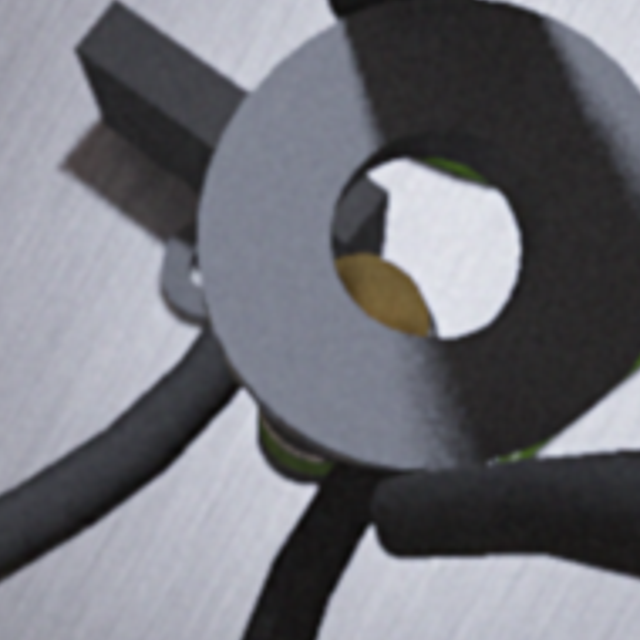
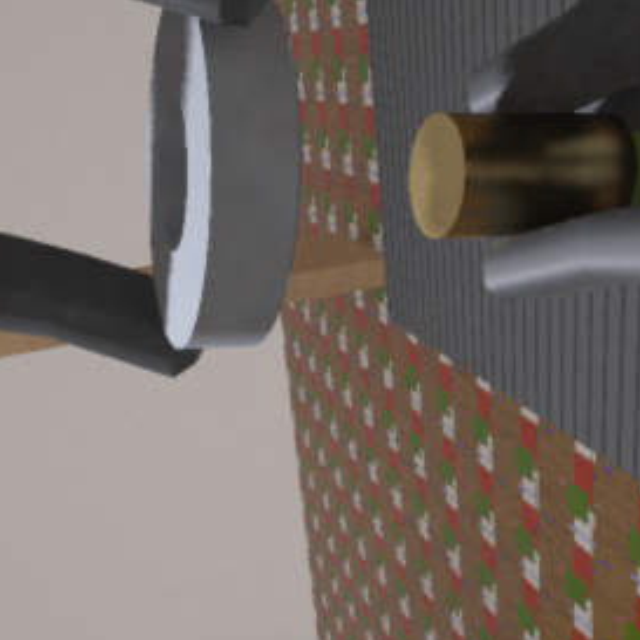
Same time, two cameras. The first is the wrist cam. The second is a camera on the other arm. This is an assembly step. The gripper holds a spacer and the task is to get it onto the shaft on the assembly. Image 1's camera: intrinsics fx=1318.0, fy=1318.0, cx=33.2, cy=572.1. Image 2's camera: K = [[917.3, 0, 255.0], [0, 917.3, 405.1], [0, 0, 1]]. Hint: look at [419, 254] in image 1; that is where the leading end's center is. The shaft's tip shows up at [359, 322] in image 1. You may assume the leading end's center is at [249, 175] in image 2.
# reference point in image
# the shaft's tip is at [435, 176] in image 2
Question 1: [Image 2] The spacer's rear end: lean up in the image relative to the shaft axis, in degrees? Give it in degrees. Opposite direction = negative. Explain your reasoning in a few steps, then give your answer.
Leading end at [249, 175]
10 mm back along its center line: [155, 173]
If it were straight, that would be at [155, 177]
The difference has a component of 3.4 px up in the image
At about 10.03 px/mm, that's 3.4 / 10.03 = 0.3 mm
Its rear end leans asin(0.3 / 10) = 2° that way, so its leading end points down in the image
Answer: 2
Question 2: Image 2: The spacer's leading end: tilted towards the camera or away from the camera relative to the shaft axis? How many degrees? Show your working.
If it were straight, the spacer would be seen about 75° from end-on
It's seen about 75° from end-on
Its rear end leans 75 - 75 = 0°
Answer: 0°
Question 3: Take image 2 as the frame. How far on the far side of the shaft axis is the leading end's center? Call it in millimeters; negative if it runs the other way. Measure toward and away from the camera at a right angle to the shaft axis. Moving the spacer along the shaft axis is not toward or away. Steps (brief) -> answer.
Leading end at [249, 175], shaft at [435, 176]
Gap along the axis ≈ 19.5 mm
Pushed straight on, it lands at [419, 173]
Its miss has a component of 16.2 px away from the camera
Scale that way ≈ 4.06 px/mm
Offset = 16.2 / 4.06 = 4.0 mm
Answer: 4.0
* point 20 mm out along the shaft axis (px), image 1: [377, 281]
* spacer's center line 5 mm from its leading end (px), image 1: [428, 242]
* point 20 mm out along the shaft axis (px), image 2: [255, 179]
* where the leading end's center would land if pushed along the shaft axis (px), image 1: [395, 298]
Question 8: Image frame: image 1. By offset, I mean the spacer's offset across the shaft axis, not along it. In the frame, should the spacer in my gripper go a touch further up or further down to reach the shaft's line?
down
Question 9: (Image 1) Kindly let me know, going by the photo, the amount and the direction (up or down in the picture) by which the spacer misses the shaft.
Up, 2.2 mm
